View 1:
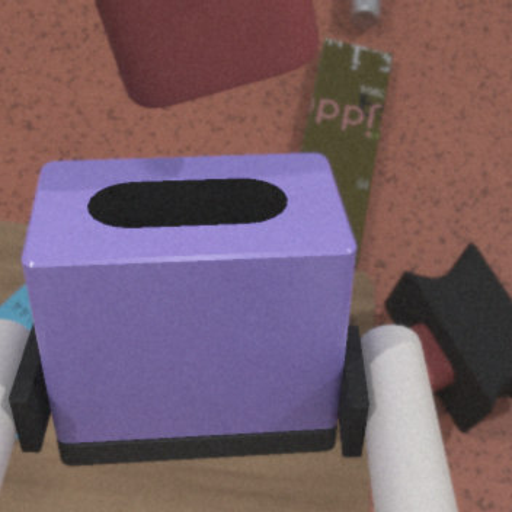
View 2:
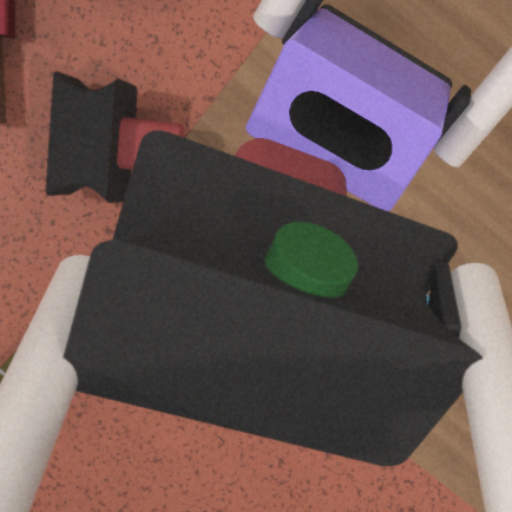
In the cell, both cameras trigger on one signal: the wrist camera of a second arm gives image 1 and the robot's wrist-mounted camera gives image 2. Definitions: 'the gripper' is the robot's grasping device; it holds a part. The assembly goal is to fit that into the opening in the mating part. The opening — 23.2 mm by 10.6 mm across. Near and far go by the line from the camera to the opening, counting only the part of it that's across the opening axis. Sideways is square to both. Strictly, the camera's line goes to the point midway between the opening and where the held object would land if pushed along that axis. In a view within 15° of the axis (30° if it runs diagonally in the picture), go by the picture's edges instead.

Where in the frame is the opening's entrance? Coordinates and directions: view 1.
[188, 202]
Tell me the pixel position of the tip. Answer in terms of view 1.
[224, 73]
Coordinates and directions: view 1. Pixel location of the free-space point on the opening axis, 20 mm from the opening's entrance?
[180, 27]
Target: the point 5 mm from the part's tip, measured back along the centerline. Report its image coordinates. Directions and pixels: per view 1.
[213, 30]
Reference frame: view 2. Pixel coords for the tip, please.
[291, 170]
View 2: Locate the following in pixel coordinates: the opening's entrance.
[340, 131]
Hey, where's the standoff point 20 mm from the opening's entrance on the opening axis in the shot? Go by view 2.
[318, 173]
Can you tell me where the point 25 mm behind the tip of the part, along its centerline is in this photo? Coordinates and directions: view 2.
[284, 249]
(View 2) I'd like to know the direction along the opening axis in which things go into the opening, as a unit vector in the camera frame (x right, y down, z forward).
[0.18, -0.53, 0.83]
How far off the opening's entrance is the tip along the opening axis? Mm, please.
12.6 mm
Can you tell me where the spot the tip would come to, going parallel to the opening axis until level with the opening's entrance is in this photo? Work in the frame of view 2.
[307, 144]
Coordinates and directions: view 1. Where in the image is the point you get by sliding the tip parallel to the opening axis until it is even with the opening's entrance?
[225, 174]
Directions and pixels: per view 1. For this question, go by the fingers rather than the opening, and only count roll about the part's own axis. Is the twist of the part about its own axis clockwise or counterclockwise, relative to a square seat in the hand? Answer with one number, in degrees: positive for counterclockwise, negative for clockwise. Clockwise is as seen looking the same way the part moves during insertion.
-21.7
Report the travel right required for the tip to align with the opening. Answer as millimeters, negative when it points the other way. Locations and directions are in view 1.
-4.5
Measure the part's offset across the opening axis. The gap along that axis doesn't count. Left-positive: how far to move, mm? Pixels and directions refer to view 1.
4.5 mm
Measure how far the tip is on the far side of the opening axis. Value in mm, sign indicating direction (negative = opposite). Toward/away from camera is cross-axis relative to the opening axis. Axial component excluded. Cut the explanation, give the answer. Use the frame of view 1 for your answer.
6.6
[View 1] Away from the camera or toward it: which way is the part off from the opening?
away
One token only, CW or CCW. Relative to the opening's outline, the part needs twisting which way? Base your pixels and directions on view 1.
CW
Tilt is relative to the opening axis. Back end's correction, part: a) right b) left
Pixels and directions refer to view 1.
a
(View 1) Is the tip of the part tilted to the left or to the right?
The tip is tilted to the right.
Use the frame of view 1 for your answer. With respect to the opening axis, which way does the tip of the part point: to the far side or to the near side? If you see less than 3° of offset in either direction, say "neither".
neither
